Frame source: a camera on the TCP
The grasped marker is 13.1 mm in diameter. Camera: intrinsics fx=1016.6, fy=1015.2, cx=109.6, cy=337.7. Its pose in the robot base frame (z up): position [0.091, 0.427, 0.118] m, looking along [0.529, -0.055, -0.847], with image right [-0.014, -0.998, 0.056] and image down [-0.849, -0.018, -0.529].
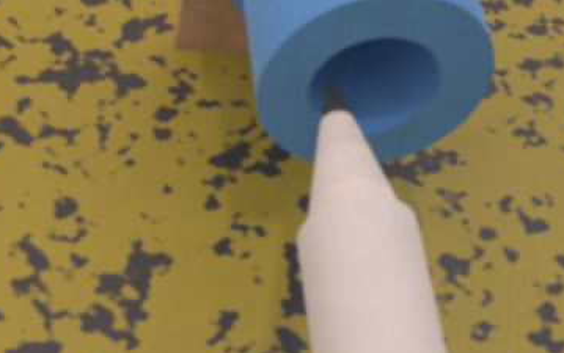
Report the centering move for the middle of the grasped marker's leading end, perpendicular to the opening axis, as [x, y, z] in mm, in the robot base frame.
[0.0, -5.4, -0.2]
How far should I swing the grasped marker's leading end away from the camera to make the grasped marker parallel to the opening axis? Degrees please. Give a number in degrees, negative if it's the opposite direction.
0
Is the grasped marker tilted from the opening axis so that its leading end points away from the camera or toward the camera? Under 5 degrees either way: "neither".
neither
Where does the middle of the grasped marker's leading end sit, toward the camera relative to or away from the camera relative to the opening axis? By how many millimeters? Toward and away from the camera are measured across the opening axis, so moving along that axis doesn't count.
Toward, 2.2 mm
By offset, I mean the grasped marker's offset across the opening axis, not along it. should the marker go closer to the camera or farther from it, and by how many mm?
farther from the camera, 2.2 mm
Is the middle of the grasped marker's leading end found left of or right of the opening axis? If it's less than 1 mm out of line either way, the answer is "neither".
Left
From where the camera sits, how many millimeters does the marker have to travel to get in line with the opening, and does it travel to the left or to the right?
5.0 mm, to the right
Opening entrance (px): (373, 88)
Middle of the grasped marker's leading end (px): (330, 89)
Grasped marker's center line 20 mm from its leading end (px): (353, 217)
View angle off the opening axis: 46 degrees
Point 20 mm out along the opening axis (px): (400, 215)
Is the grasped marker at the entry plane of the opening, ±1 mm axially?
Yes
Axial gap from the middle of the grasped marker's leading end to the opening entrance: 0.6 mm
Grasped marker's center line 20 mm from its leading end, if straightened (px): (353, 217)
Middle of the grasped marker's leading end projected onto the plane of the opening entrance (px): (330, 86)
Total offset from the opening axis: 5.4 mm
